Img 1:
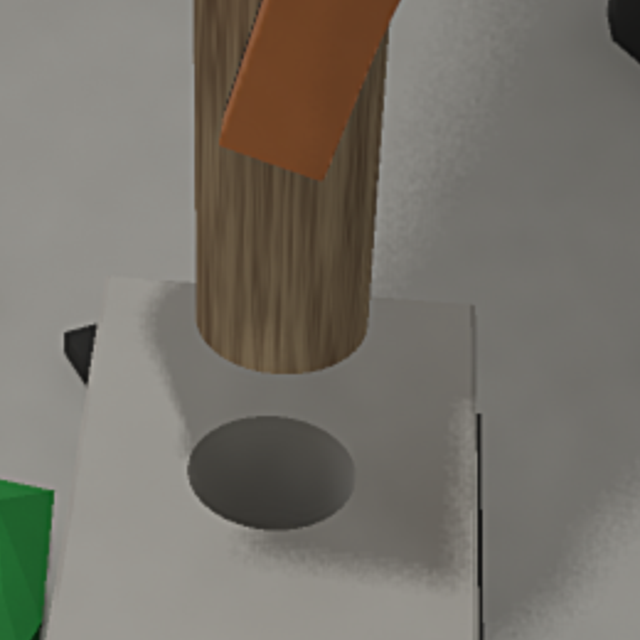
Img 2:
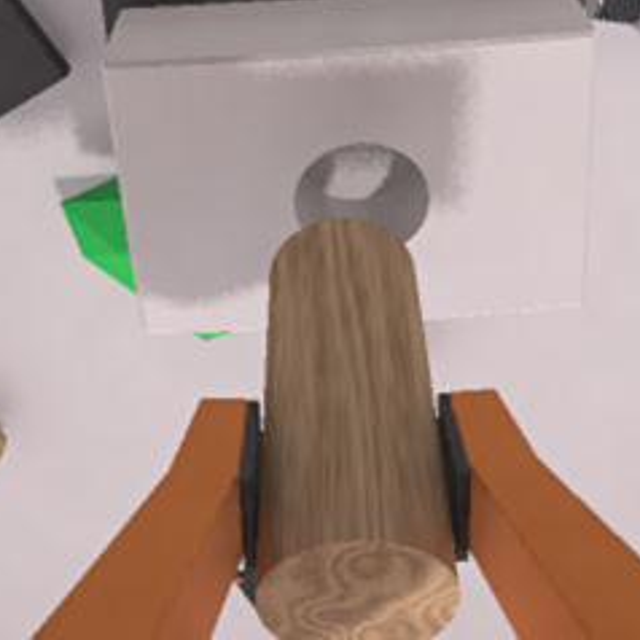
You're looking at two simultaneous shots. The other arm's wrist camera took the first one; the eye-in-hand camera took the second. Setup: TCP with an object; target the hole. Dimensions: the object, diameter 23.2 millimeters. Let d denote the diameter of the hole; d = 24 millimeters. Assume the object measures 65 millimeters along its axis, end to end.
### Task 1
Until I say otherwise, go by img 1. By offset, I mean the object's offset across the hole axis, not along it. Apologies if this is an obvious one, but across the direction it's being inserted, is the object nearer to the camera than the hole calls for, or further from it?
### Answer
further

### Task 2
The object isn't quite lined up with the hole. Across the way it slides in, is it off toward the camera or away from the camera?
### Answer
away

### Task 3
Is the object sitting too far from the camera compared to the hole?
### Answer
Yes
